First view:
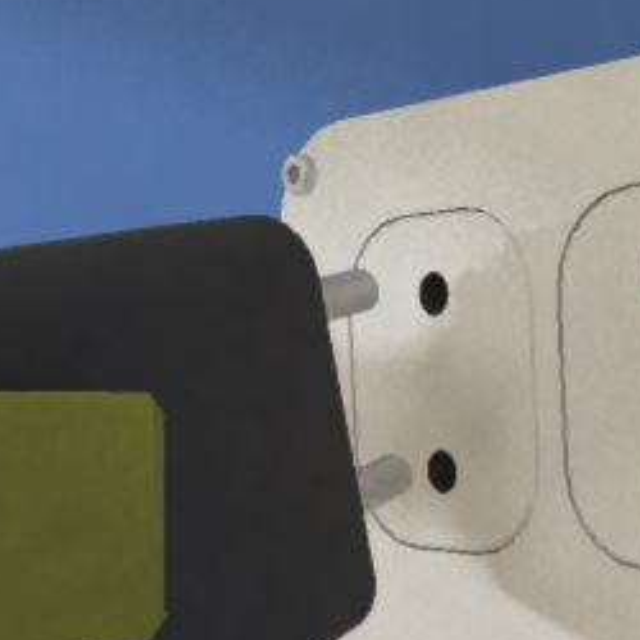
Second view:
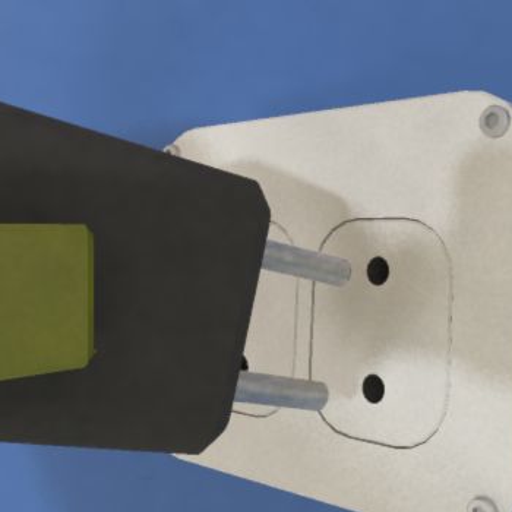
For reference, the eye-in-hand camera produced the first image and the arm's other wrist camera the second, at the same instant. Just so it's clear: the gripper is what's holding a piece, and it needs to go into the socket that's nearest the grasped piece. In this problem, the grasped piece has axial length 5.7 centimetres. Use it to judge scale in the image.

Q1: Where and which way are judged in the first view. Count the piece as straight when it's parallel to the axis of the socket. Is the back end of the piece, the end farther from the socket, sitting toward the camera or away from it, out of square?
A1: Toward the camera

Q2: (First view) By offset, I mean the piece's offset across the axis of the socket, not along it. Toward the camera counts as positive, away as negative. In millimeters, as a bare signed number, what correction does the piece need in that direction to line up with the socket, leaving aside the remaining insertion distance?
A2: -1.2

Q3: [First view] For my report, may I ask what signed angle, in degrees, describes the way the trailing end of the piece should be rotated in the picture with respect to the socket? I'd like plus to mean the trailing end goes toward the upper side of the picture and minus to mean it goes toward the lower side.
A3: +11°

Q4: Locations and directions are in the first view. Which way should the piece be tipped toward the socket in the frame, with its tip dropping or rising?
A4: dropping

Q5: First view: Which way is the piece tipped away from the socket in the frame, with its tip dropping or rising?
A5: rising
